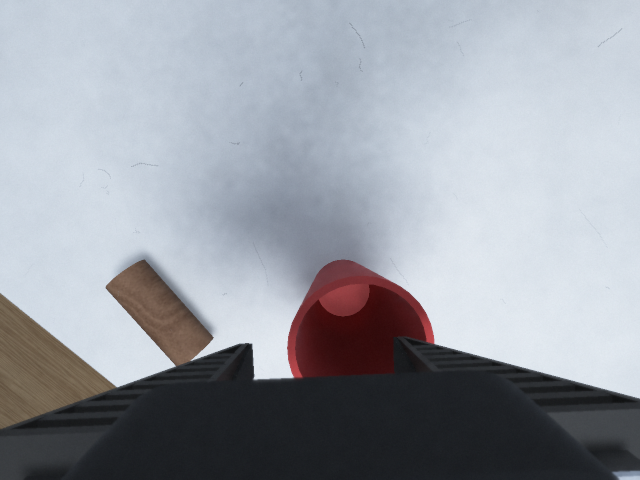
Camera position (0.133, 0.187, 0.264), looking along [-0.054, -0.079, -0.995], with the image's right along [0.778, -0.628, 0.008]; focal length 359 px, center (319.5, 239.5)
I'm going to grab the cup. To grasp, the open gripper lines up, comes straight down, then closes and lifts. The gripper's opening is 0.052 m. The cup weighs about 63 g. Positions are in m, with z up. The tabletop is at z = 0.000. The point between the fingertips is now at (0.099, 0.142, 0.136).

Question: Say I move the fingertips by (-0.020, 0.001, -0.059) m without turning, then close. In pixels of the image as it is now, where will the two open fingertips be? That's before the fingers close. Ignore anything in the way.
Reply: (244, 334) and (340, 330)

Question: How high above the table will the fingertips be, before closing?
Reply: 0.077 m

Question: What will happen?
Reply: It's held firmly, and lifts cleanly.

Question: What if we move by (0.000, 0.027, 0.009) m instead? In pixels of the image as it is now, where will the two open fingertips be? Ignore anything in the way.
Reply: (198, 312) and (350, 305)

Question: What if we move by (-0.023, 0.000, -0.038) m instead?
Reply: (231, 354) and (339, 350)
